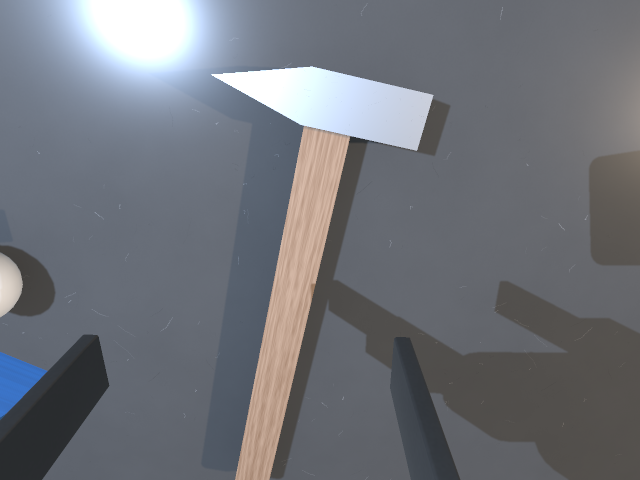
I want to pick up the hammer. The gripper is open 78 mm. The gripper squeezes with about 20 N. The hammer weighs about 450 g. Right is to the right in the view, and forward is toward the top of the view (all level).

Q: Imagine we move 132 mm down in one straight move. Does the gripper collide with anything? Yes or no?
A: Yes

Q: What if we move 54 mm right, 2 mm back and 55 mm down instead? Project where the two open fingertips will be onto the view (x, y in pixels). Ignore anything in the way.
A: [309, 277] and [504, 279]

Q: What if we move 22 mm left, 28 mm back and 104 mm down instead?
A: [171, 281] and [316, 282]

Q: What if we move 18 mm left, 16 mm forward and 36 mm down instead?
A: [96, 254] and [323, 256]

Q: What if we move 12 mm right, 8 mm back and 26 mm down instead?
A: [184, 330] and [414, 332]

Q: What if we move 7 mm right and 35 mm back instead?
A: [151, 455] and [408, 457]

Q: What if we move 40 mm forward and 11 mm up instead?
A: [43, 233] and [411, 236]

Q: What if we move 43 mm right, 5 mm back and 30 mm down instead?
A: [275, 317] and [501, 319]
